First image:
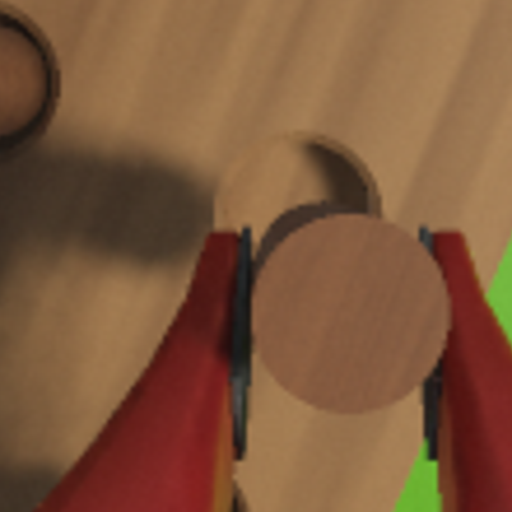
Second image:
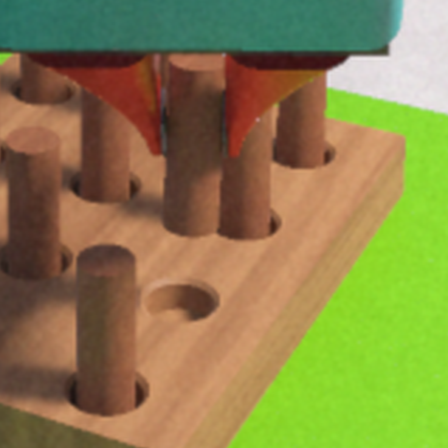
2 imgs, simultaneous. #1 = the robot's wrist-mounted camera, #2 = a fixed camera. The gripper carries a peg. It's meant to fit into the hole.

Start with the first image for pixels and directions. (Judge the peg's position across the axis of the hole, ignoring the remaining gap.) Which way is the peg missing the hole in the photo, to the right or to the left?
It's missing it to the right.
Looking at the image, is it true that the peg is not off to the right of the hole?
No
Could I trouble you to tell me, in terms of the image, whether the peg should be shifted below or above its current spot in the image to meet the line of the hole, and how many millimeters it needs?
Above, 2.8 mm
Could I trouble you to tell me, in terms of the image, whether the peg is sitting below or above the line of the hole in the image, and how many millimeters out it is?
Below, 2.8 mm
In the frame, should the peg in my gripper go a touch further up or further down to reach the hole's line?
up
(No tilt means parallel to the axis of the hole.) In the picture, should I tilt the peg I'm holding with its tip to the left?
No
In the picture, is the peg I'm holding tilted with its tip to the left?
Yes
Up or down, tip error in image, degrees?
Down 5°
